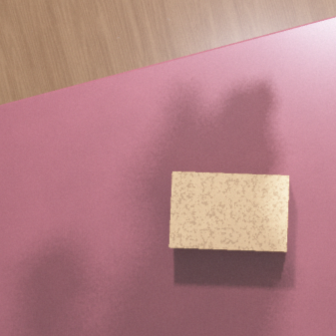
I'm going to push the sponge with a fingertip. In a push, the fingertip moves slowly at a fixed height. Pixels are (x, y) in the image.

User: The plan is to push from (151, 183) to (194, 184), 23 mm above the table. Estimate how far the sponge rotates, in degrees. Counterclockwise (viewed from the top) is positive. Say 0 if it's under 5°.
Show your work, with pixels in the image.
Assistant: In the image, it goes mostly right.
The center of mass is at (230, 212).
The push's line passes above the center of mass.
Pushing right, above the center of mass, turns it clockwise.
Answer: -8
